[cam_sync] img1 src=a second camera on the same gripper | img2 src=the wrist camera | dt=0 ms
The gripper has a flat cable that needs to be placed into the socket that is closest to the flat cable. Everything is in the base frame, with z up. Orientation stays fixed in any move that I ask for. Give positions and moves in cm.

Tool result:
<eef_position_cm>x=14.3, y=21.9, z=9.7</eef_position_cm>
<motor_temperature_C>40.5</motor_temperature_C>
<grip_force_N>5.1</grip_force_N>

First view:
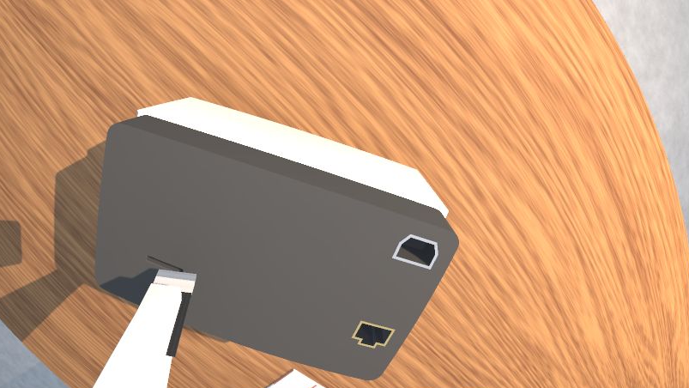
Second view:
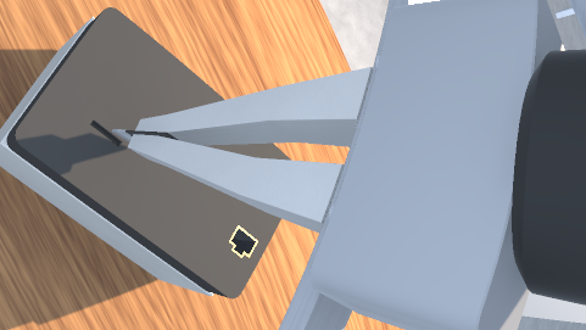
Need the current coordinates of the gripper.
x=14.3, y=21.9, z=9.7
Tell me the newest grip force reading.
5.1 N
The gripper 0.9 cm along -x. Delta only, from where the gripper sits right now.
x=-0.9, y=0.0, z=0.0
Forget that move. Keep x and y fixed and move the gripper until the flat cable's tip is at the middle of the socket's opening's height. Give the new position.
x=14.3, y=21.9, z=9.3
